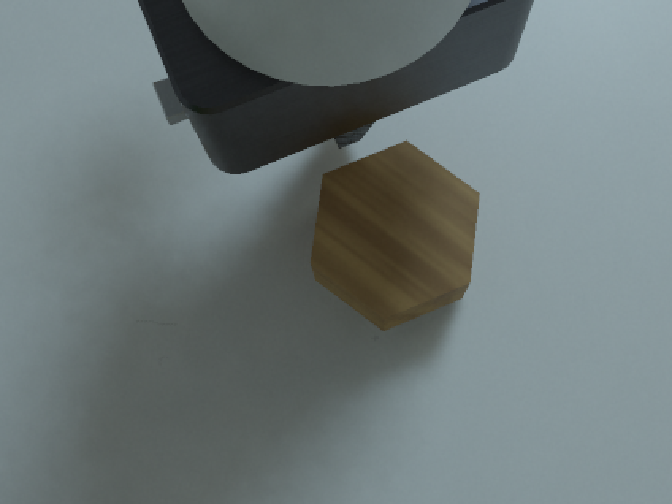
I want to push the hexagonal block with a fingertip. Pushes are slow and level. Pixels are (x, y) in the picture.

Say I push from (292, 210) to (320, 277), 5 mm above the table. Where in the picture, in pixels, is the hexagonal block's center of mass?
(394, 238)

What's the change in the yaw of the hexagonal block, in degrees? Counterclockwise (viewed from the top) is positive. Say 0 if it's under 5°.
20
